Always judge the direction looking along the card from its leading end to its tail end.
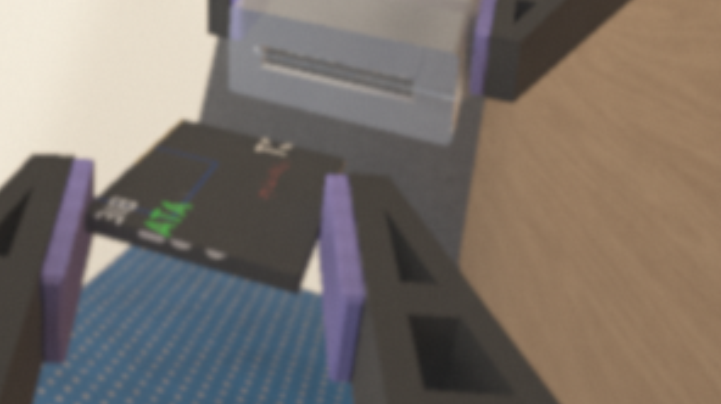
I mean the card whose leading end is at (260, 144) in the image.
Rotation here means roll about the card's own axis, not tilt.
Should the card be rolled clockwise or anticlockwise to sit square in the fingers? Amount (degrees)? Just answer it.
Clockwise, 4°
